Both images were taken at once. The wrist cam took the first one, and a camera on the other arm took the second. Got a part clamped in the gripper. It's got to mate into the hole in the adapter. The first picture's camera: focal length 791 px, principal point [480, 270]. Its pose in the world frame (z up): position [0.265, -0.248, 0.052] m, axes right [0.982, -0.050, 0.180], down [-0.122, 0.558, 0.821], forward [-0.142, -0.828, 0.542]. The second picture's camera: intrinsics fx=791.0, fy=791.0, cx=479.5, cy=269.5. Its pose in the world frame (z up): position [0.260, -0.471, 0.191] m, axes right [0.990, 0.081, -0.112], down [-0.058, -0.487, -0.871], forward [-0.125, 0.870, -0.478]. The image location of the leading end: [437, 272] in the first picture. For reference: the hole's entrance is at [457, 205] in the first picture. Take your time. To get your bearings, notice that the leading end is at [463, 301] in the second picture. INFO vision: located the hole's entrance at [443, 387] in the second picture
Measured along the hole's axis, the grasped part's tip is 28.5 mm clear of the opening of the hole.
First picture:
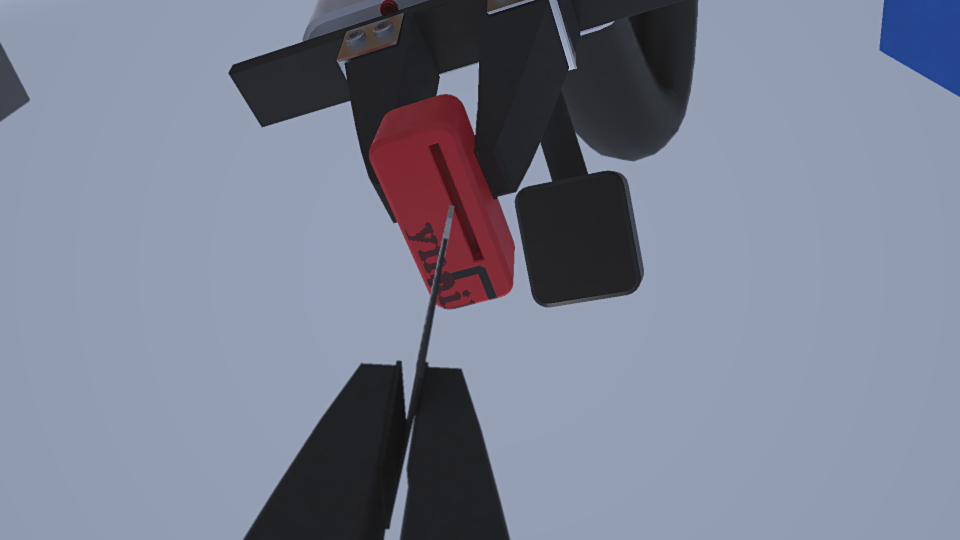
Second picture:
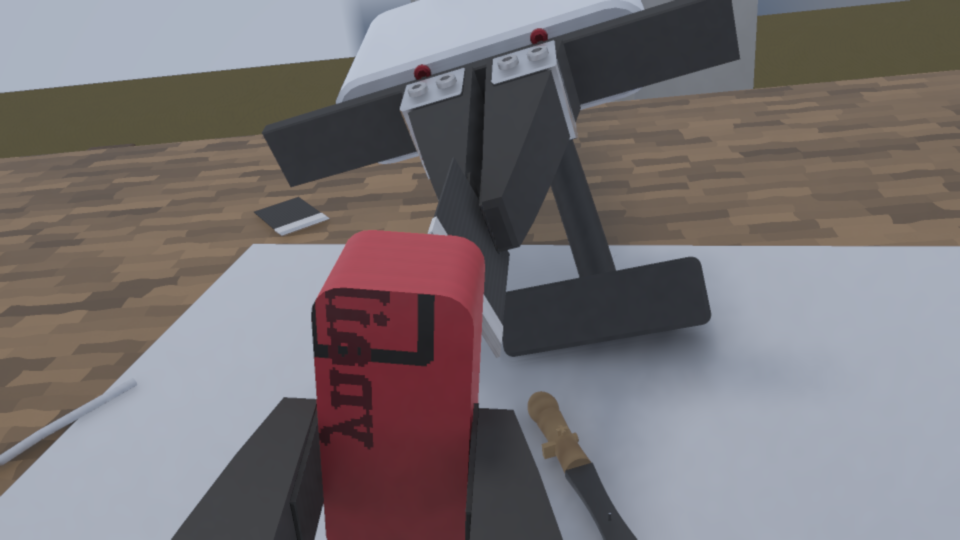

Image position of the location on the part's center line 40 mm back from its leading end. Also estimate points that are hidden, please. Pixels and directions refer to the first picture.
[404, 452]
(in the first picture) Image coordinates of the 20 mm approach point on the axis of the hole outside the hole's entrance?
[447, 258]
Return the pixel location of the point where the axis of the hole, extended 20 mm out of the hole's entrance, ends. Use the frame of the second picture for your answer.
[459, 314]
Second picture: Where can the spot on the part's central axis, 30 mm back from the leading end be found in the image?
[477, 227]
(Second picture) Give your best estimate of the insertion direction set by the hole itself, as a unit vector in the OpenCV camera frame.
[-0.08, 0.46, -0.88]
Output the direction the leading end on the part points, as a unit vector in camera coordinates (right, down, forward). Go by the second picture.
[-0.08, 0.47, -0.88]
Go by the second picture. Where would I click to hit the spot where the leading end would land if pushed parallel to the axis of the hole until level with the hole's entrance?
[442, 402]
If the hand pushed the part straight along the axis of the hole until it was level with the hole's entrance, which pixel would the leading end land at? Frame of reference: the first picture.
[452, 193]
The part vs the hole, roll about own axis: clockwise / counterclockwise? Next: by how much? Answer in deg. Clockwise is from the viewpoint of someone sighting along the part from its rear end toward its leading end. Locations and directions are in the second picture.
clockwise, 30.8°
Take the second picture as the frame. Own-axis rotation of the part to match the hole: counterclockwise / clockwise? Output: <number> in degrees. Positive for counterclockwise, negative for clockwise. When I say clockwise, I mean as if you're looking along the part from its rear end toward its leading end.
30.8
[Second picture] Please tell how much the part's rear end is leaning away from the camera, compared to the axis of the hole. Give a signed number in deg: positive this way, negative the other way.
-0.8
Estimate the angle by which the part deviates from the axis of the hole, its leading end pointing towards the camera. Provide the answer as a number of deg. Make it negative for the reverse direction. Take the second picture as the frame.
-0.8
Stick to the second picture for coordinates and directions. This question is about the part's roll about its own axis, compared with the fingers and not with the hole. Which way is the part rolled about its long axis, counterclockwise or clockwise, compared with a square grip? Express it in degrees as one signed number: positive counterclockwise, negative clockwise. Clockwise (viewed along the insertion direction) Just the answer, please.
-10.7
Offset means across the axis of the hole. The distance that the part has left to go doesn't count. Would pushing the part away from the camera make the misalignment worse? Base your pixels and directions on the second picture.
Yes
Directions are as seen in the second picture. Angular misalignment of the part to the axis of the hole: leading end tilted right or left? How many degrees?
right, 0.5°
